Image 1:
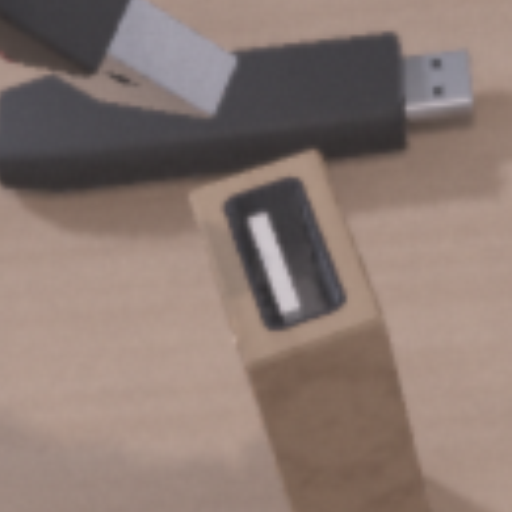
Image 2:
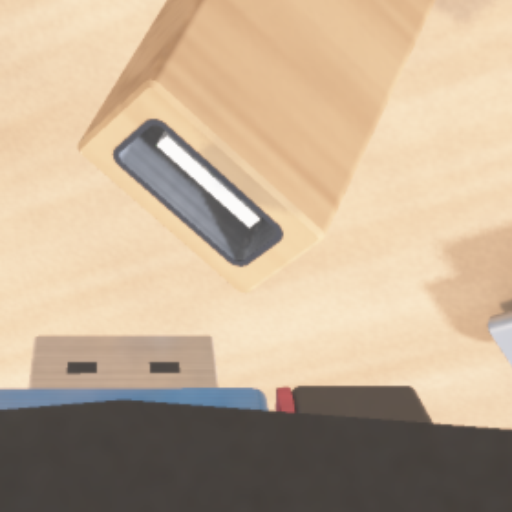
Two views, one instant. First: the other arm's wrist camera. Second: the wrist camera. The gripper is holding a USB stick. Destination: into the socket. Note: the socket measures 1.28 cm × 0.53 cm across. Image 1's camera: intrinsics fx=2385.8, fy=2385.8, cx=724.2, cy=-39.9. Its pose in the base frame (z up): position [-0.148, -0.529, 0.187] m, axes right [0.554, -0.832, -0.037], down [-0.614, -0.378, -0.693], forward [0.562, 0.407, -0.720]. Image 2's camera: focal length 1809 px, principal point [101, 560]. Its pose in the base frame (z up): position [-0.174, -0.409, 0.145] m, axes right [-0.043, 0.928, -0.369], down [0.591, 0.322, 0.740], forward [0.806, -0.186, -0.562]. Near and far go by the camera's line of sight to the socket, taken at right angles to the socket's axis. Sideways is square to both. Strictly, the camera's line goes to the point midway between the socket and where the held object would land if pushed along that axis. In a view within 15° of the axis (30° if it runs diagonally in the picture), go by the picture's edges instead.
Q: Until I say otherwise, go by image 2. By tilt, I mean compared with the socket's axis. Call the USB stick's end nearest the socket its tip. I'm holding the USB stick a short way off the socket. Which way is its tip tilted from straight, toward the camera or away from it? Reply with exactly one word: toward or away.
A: away

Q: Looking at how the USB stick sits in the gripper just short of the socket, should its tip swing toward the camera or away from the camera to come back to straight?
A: Its tip should swing 30° toward the camera.

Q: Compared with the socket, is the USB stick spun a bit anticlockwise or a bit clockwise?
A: anticlockwise

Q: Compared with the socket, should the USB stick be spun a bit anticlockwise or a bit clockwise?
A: clockwise

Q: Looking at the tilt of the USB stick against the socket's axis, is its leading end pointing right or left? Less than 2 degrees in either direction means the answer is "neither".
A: Left

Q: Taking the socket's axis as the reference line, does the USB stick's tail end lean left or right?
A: Right

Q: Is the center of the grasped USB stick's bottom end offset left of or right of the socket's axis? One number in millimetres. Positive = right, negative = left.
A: 1.1

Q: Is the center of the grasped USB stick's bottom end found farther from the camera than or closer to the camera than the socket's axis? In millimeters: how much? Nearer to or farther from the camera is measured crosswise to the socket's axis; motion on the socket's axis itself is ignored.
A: 4.1 mm closer

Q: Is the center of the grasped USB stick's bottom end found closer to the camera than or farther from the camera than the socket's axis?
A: Closer
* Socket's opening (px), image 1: [283, 252]
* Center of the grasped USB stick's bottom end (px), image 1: [168, 80]
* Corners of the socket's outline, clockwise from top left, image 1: [227, 202], [294, 179], [341, 303], [272, 328]
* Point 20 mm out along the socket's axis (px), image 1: [234, 76]
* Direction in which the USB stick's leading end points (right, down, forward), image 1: [0.52, 0.45, 0.72]
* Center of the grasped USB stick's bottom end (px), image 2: [123, 365]
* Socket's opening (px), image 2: [198, 194]
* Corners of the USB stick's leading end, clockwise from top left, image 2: [33, 334], [213, 333], [211, 395], [35, 396]
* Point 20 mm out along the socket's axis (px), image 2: [100, 374]
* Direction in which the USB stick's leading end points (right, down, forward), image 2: [0.01, -0.49, 0.87]
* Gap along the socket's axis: 21.8 mm
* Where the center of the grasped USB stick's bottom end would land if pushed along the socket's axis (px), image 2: [229, 165]
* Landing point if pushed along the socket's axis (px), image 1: [229, 273]
